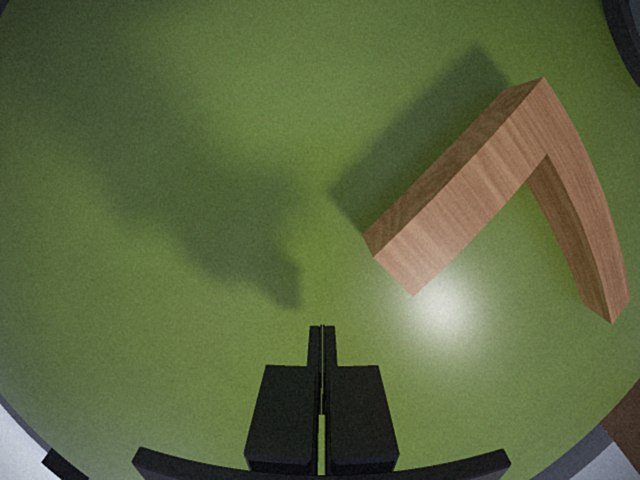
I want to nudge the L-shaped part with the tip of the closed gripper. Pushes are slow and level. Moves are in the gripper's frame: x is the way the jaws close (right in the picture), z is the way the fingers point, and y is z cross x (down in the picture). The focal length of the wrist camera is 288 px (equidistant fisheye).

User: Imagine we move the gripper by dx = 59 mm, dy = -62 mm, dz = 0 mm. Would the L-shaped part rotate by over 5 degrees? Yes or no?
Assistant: Yes

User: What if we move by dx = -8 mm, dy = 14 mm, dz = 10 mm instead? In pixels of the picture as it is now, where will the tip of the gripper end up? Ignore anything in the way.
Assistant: (303, 357)
